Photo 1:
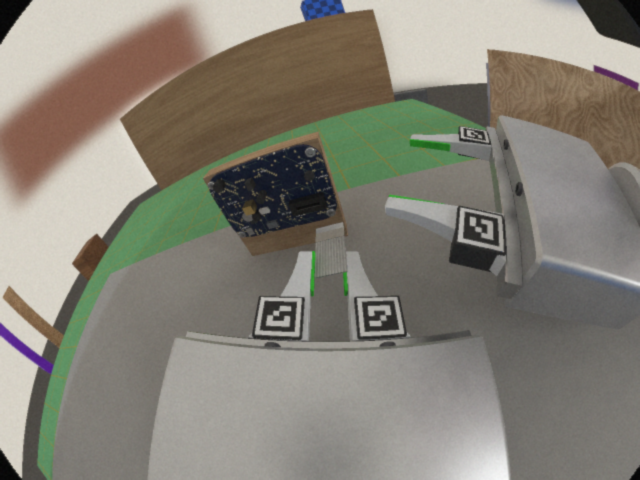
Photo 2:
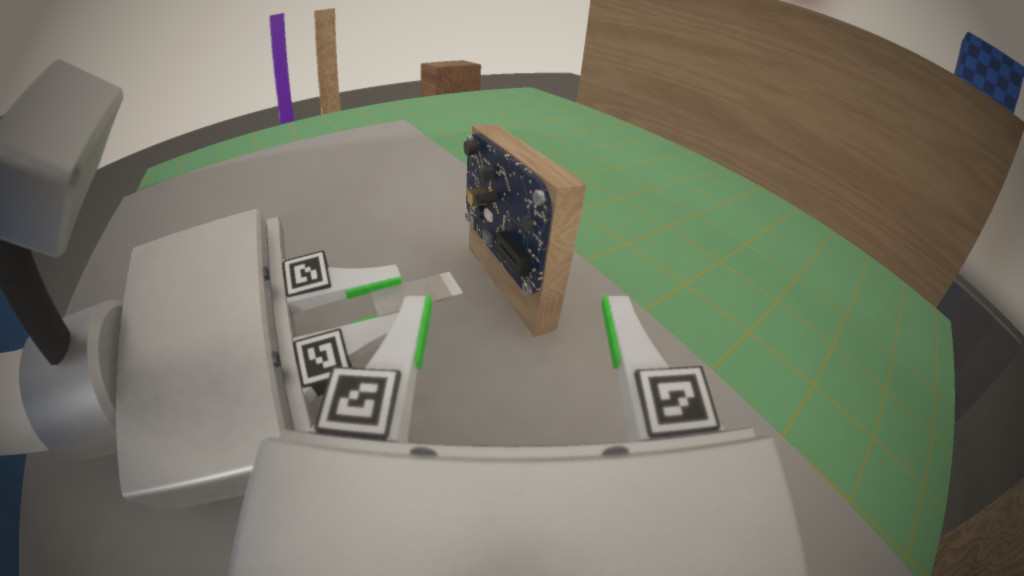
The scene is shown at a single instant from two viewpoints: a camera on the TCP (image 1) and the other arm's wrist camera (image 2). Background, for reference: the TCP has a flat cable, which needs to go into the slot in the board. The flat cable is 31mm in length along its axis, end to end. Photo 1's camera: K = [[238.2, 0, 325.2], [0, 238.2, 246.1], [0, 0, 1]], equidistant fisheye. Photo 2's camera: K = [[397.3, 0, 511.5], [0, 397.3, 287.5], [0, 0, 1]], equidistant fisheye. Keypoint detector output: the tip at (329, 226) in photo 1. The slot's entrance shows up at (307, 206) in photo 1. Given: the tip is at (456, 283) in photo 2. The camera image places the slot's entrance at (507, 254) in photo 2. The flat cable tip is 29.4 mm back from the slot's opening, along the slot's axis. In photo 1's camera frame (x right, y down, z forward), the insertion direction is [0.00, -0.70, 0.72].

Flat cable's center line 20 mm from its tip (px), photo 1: (330, 255)
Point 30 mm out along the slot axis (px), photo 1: (304, 239)
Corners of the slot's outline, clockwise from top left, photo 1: (296, 208), (318, 202), (319, 205), (297, 210)
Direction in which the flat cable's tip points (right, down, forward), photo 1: [0.00, -0.70, 0.72]
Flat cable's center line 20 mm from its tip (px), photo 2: (404, 296)
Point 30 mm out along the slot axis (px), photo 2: (441, 270)
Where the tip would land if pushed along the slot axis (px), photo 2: (525, 265)
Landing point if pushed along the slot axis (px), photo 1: (328, 195)

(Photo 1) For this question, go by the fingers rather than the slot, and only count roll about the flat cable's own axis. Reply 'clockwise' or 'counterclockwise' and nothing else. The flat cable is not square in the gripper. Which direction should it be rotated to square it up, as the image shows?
clockwise

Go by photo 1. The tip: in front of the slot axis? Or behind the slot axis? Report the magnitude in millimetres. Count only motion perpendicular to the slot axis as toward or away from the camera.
8.7 mm in front

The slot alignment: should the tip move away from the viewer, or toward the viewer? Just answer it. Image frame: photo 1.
Away

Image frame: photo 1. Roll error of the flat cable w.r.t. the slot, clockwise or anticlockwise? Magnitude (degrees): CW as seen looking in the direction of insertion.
2° anticlockwise
